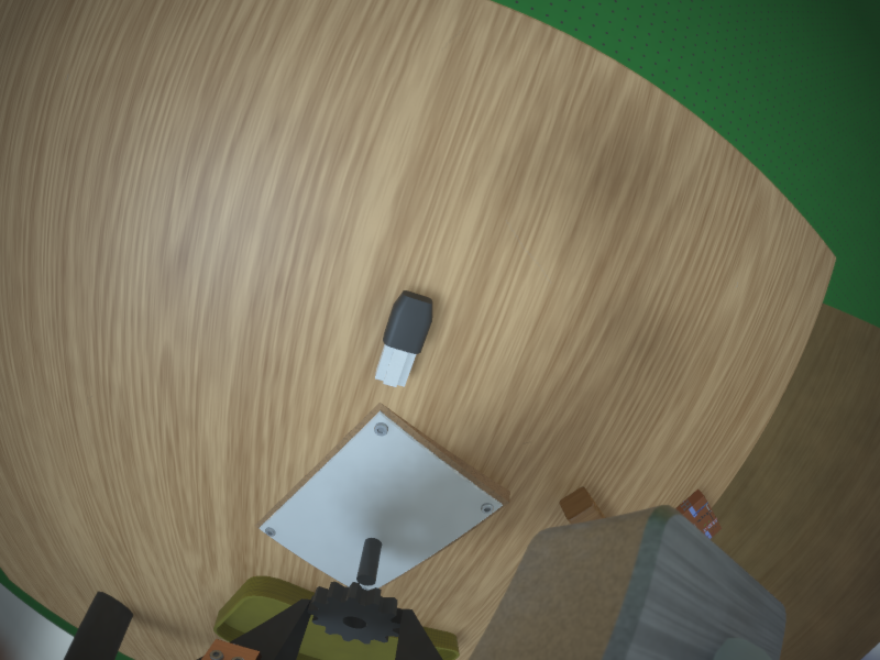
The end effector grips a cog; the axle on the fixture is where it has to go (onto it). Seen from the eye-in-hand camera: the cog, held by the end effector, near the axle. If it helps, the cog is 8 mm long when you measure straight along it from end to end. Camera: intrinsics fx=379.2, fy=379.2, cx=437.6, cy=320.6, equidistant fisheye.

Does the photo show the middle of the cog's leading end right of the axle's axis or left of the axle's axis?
Left
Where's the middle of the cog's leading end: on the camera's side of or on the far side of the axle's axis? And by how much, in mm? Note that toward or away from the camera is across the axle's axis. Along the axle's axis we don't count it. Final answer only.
5 mm to the camera's side
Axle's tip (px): (366, 580)
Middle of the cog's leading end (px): (357, 607)
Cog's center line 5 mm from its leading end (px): (355, 616)
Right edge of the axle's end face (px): (375, 582)
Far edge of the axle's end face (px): (365, 585)
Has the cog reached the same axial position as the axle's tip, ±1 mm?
No
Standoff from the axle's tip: 20 mm
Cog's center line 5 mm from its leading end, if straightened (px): (355, 616)
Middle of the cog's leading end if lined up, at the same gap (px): (359, 613)
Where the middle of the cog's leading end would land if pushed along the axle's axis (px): (364, 574)
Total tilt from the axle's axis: 1 degree
